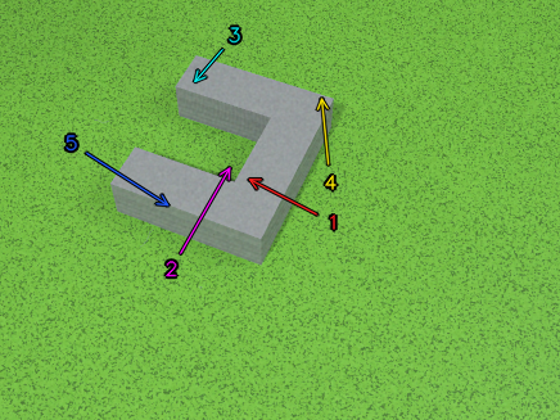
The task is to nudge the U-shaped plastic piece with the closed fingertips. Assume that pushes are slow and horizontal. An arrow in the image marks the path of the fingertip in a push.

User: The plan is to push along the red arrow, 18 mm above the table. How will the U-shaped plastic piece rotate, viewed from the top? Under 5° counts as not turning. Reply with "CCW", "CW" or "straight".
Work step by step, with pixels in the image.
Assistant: The push goes from (316, 214) to (249, 179).
In the image, it goes mostly left.
The center of mass is at (237, 157).
The push's line passes below the center of mass.
Pushing left, below the center of mass, turns it clockwise.
Answer: CW
